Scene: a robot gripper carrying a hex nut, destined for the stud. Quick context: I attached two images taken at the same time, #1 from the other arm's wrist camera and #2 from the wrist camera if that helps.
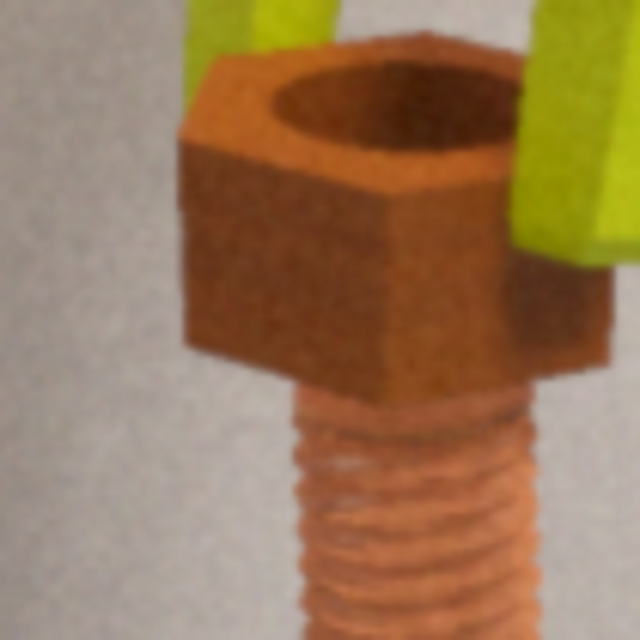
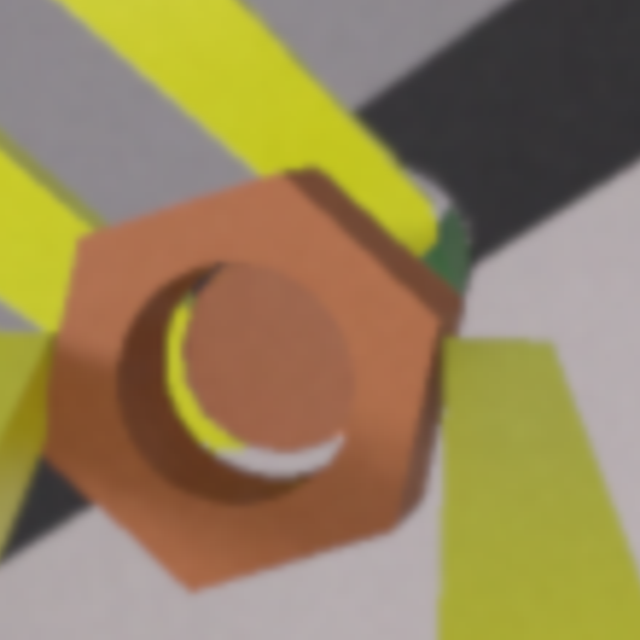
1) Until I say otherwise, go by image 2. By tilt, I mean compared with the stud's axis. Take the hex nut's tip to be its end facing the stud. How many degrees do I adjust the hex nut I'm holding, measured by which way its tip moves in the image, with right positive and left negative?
-5.3°
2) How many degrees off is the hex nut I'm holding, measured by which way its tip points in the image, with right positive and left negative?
5.3°
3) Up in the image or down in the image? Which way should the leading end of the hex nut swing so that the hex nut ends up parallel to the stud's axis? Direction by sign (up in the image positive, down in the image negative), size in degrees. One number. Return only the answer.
1.0
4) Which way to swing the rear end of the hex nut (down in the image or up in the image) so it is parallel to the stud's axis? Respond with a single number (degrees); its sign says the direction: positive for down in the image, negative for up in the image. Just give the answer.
1.0
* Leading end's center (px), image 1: [408, 312]
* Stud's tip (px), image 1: [413, 384]
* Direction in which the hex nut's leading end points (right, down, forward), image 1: [-0.05, 0.88, 0.47]
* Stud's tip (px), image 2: [283, 352]
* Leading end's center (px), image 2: [277, 360]
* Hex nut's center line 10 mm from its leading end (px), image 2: [235, 383]
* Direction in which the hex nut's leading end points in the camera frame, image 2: [0.14, -0.02, 0.99]
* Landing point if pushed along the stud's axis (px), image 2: [285, 352]
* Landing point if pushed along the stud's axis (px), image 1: [410, 383]
